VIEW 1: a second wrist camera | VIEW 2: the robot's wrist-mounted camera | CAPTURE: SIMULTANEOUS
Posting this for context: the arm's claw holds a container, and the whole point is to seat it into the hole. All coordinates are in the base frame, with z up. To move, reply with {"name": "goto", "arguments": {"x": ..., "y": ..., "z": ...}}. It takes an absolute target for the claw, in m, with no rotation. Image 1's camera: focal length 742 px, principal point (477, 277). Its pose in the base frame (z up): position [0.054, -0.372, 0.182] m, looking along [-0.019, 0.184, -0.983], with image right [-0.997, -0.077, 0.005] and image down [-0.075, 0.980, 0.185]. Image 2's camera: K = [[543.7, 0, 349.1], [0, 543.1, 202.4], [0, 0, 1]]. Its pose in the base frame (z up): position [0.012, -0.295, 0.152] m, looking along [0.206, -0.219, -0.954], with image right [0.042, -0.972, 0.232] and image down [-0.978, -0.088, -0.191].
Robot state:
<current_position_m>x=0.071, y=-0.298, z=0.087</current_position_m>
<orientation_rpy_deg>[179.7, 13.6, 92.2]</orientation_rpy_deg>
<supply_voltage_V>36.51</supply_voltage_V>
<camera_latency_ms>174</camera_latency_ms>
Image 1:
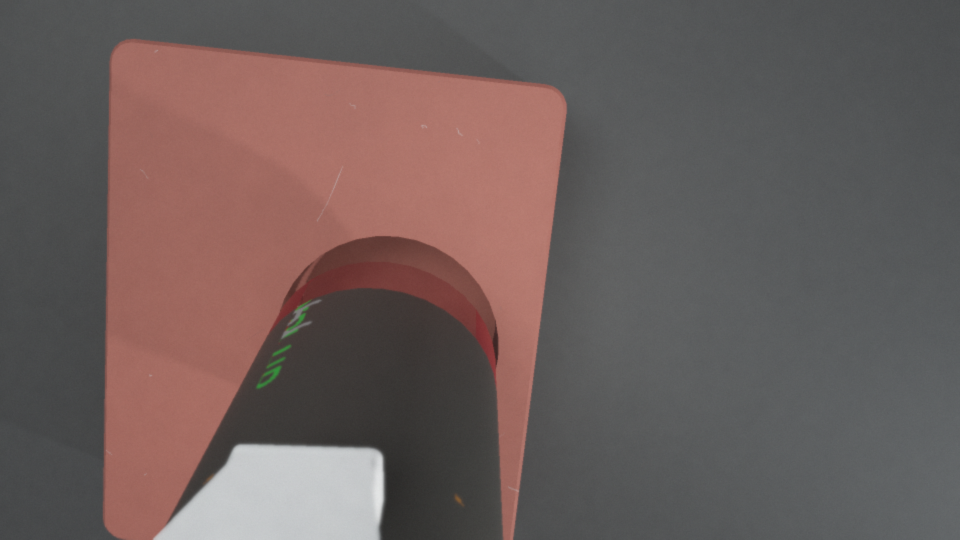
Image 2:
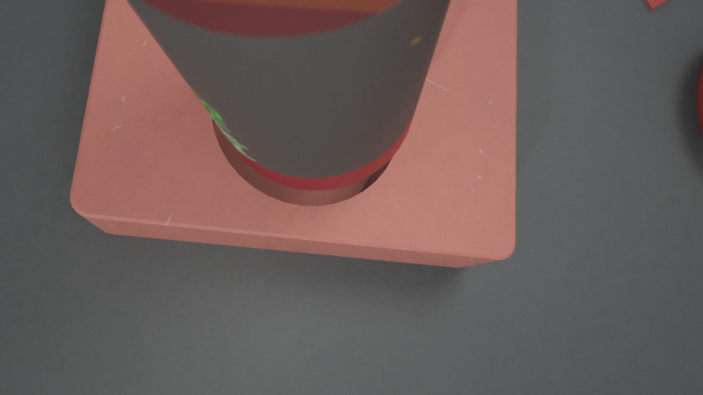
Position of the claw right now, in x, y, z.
x=0.071, y=-0.298, z=0.087
